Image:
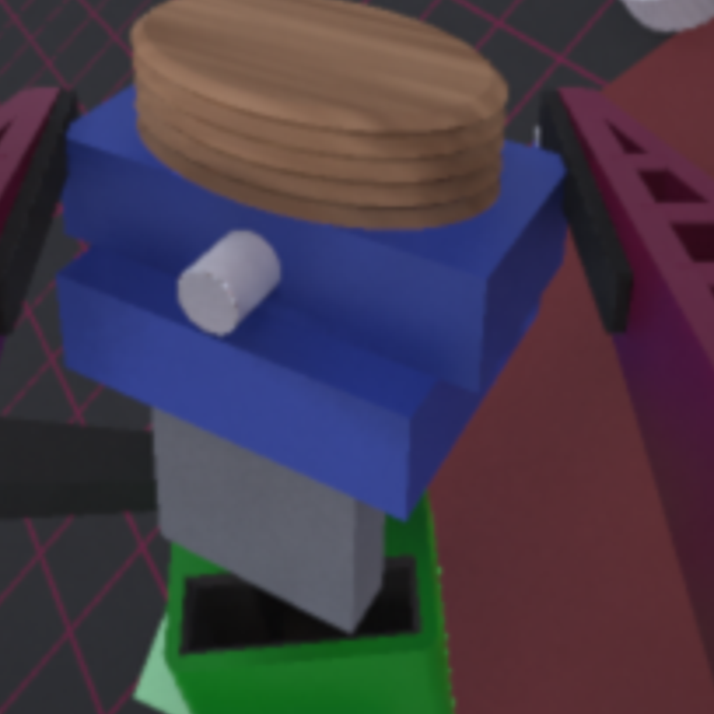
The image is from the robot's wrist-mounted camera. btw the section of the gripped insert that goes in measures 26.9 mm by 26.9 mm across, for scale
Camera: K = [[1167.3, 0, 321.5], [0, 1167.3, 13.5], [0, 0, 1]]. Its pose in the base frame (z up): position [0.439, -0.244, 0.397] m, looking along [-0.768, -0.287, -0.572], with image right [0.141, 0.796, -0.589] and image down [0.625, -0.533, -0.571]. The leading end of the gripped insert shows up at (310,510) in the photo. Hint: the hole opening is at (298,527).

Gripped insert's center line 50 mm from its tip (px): (310,173)
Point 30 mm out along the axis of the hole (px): (258,388)
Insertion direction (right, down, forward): [0.14, 0.79, 0.60]
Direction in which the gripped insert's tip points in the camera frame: [0.00, 0.91, 0.41]
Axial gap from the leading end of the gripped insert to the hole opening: 4 mm
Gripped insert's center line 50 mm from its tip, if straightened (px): (239,246)
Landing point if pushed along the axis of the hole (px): (314,525)

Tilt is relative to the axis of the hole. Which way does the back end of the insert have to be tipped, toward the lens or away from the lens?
Toward the lens

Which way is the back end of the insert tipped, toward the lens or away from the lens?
Away from the lens

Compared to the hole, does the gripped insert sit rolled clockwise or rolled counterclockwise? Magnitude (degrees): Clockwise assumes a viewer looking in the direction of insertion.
Clockwise, 31 degrees

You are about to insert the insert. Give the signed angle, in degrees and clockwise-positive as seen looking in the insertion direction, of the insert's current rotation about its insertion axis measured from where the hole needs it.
+31°

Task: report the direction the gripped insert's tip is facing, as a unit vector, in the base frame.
[0.25, -0.61, -0.75]

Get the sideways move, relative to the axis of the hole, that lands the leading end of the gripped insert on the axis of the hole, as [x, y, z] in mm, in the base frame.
[-0.1, -1.8, 1.0]

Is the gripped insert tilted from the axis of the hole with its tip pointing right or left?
Left
